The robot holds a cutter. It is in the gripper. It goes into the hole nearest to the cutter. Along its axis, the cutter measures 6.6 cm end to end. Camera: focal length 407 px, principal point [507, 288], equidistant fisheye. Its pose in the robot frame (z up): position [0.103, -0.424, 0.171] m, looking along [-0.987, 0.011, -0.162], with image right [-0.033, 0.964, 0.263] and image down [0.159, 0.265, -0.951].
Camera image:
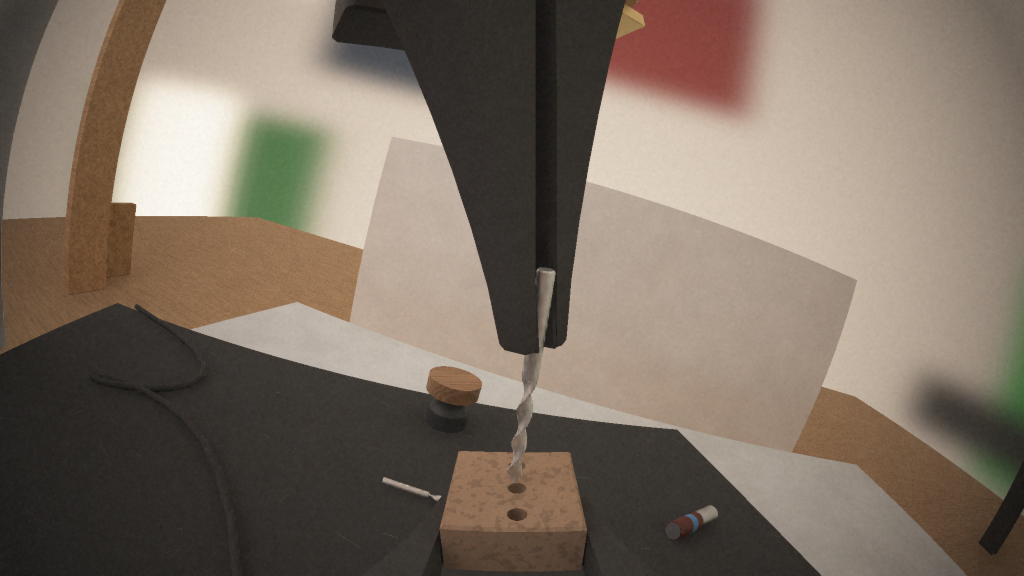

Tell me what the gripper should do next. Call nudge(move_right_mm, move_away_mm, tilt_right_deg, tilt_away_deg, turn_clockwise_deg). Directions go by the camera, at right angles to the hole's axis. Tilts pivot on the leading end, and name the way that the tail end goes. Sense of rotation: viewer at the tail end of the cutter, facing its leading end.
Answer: nudge(1.3, -1.8, -7, 7, 0)
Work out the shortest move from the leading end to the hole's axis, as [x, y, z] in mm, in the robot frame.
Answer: [1.8, 1.3, 0.4]
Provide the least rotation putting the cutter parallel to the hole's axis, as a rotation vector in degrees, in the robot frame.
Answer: [7, -7, -2]
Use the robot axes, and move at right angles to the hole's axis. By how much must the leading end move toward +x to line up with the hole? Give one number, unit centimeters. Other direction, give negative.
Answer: 0.18
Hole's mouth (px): [517, 488]
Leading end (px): [512, 479]
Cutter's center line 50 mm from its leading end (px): [537, 332]
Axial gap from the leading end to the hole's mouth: 0.23 cm
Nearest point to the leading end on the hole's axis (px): [517, 482]
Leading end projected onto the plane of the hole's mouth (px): [512, 484]
